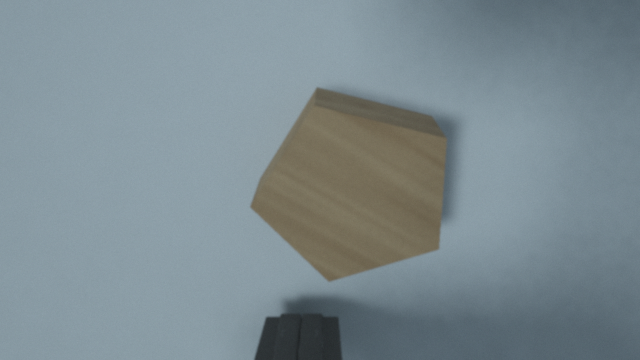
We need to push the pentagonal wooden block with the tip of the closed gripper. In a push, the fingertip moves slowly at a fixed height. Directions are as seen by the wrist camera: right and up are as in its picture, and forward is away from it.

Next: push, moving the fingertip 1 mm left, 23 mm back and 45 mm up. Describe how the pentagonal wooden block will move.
It slides, and turns clockwise by about 40° (seen from above).
